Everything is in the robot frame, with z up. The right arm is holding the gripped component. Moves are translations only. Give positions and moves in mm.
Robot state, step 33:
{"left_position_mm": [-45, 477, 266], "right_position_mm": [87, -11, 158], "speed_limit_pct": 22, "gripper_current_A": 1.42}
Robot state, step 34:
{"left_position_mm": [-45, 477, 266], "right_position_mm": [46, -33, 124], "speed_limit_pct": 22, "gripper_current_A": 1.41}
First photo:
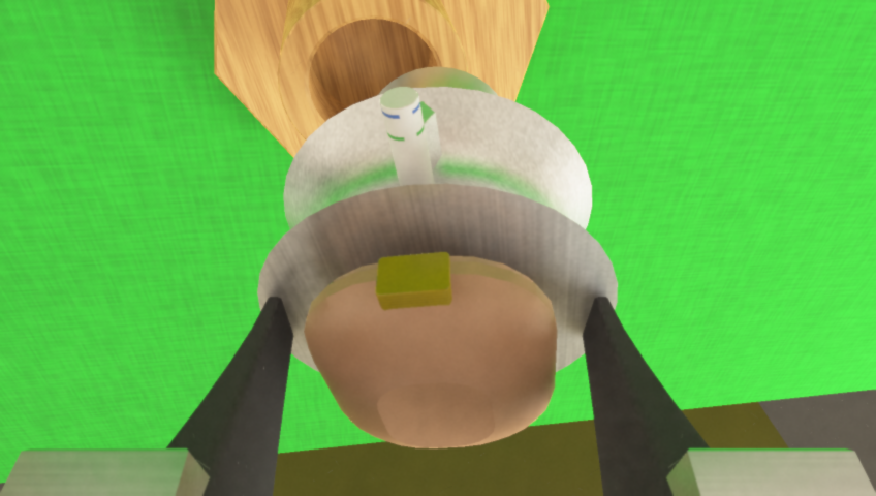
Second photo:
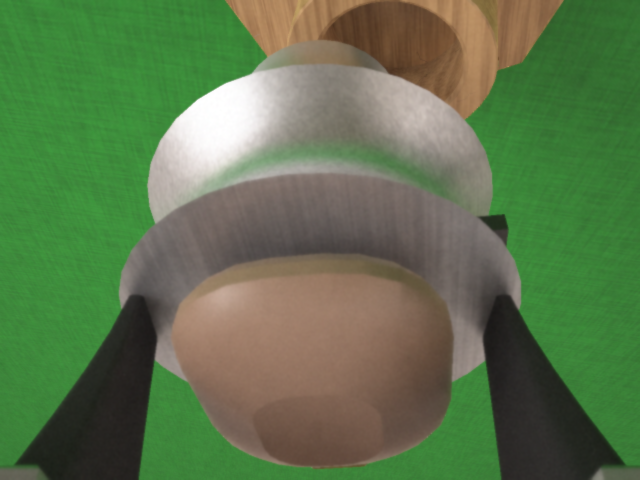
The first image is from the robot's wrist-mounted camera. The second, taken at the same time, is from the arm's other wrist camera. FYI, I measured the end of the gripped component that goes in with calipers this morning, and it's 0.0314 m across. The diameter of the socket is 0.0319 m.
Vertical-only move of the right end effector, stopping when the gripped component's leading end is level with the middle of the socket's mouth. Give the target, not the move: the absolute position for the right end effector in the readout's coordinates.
[46, -33, 107]
